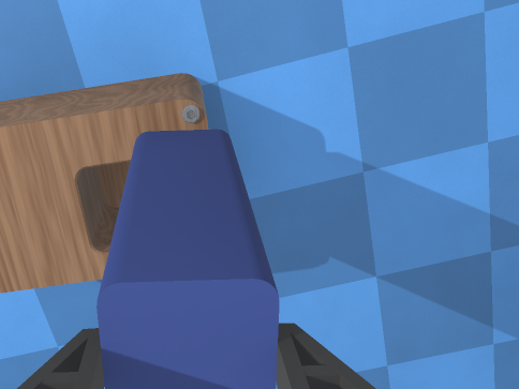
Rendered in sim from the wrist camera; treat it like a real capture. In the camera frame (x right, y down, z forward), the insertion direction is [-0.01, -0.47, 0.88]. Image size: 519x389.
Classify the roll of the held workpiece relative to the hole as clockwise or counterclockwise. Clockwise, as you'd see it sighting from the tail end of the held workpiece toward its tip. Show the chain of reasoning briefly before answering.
Across its tip, its midline runs from (136, 178) to (231, 176)
Matched to the hole, that would run from (137, 184) to (230, 170)
So it's rolled about 7° clockwise
So: Clockwise

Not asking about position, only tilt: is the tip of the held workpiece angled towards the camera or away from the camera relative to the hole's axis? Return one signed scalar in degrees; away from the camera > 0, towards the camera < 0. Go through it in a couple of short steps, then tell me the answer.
If it were straight, the held workpiece would be seen about 19° from end-on
It's seen about 17° from end-on
Its tail end leans 19 - 17 = 2° towards the camera, so its tip points away from the camera
So: 2

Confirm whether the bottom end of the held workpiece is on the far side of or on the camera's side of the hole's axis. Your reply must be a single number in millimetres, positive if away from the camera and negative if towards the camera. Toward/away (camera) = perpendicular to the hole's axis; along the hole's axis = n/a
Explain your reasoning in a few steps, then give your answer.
Tip at (184, 177), hole at (129, 207)
Gap along the axis ≈ 1.5 mm
Pushed straight in, it lands at (184, 176)
Its miss has a component of 36.2 px towards the camera
Scale that way ≈ 2.46 px/mm
Offset = 36.2 / 2.46 = 14.7 mm
So: -14.7
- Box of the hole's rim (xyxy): [73, 156, 181, 255]
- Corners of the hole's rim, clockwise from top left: (73, 170), (167, 156), (181, 242), (93, 255)
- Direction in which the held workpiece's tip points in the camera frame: [0.00, -0.45, 0.89]
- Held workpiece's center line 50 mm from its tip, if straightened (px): (185, 229)
